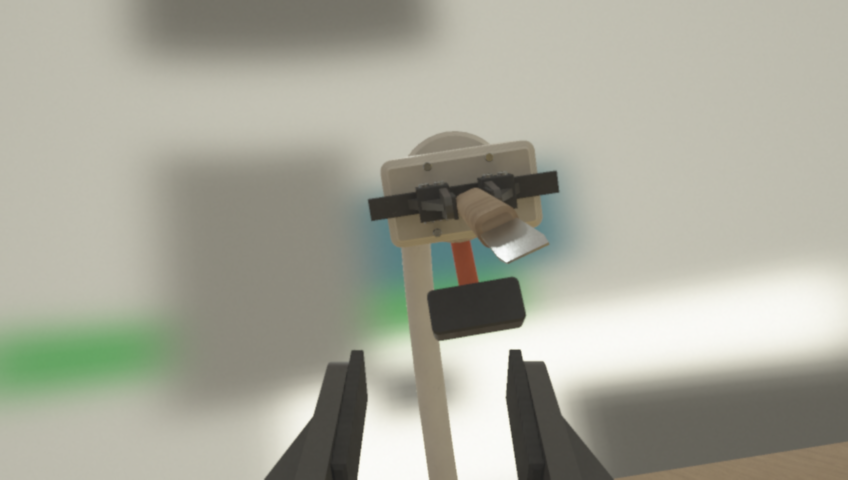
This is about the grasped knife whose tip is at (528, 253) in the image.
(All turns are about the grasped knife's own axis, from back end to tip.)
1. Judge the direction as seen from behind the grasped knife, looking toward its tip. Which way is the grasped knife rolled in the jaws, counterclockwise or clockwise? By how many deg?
clockwise, 17°
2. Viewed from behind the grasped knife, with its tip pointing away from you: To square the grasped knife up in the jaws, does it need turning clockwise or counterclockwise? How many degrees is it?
counterclockwise, 17°
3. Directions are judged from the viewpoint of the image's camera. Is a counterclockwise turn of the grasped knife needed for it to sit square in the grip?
no
